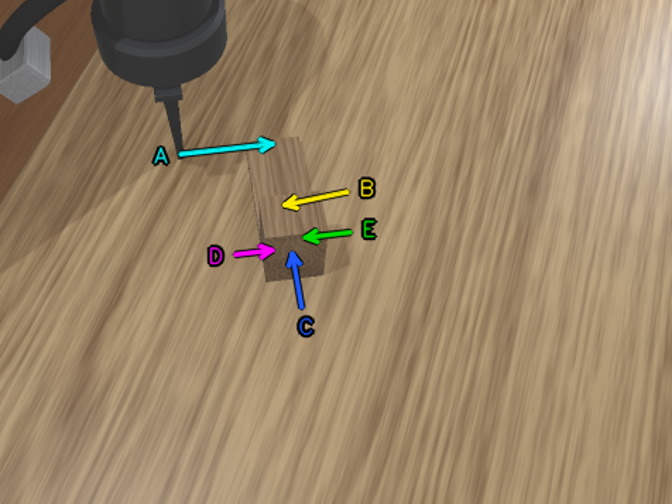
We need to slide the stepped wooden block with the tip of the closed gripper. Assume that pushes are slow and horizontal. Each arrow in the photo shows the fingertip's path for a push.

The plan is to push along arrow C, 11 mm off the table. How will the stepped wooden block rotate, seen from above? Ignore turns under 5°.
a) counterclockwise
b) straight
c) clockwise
b
